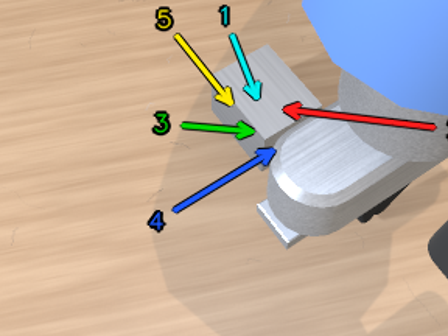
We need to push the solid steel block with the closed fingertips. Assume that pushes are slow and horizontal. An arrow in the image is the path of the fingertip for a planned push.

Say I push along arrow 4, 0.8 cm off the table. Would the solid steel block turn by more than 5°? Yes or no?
Yes
